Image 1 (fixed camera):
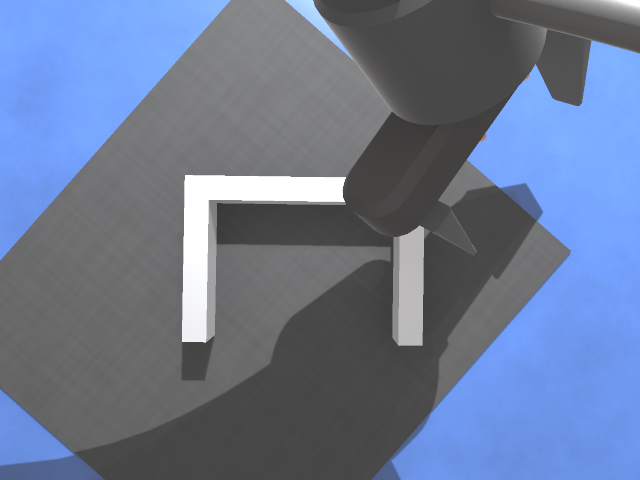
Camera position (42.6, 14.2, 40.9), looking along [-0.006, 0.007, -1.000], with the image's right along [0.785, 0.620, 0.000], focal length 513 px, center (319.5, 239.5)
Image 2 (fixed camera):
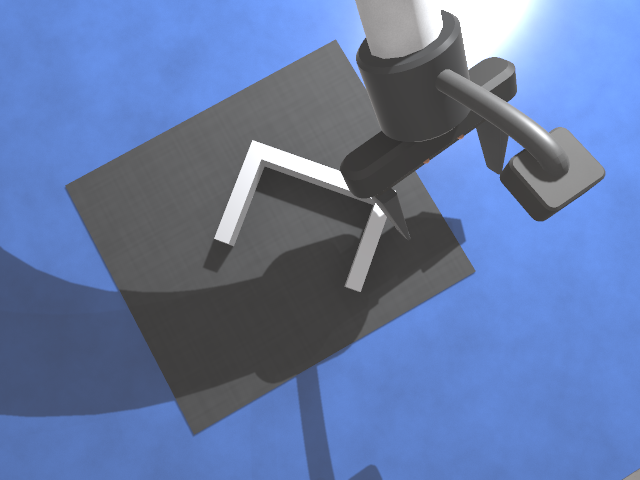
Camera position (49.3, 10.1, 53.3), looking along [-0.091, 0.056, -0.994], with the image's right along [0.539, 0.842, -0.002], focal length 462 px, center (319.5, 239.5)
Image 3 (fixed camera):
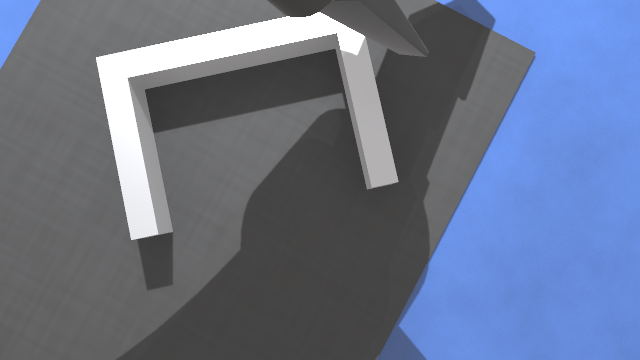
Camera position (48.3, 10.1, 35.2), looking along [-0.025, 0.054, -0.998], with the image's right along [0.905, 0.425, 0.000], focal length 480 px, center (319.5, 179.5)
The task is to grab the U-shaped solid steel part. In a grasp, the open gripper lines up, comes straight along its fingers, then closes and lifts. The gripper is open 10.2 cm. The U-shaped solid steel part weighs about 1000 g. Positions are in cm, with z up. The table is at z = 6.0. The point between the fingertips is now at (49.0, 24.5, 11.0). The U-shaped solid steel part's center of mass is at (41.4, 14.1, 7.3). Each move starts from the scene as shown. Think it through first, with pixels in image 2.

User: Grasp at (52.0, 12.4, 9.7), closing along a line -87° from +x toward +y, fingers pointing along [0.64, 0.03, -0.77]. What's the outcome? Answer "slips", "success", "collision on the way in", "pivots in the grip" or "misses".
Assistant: Open fingertips: (311, 333) and (400, 269)
Their height above the table: 3.7 cm
Way in: clear.
Between the pads: nothing. They close 0.8 cm to the side of it.
Answer: misses

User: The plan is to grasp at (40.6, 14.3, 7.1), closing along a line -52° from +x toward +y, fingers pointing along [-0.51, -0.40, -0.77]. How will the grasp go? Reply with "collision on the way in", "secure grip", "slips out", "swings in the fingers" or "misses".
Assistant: Open fingertips: (291, 241) and (325, 148)
Their height above the table: 1.1 cm
Way in: clear.
The fingers overlap it by 2.6 cm from their tips.
Width at the pads: 1.5 cm
Once gripped, the pads press on it head-on.
Weight: about 1000 g
Center of mass: (311, 201)
The pads can hold that.
Answer: secure grip

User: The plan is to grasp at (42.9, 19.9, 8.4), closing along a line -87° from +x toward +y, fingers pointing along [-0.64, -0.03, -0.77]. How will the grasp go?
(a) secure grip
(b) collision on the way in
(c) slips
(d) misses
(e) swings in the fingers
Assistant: Open fingertips: (326, 210) and (410, 151)
Their height above the table: 2.4 cm
Way in: clear.
The fingers overlap it by 1.0 cm from their tips.
They meet a corner or a slope.
That's too steep for friction to hold.
Answer: c

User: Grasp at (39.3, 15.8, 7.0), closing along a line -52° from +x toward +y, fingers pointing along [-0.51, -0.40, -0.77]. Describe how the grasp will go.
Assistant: Open fingertips: (298, 223) and (331, 130)
Their height above the table: 1.0 cm
Way in: clear.
The fingers overlap it by 2.8 cm from their tips.
Width at the pads: 1.5 cm
Once gripped, the pads press on it head-on.
Weight: about 1000 g
Center of mass: (311, 201)
The pads can hold that.
Answer: It's held firmly, and lifts cleanly.
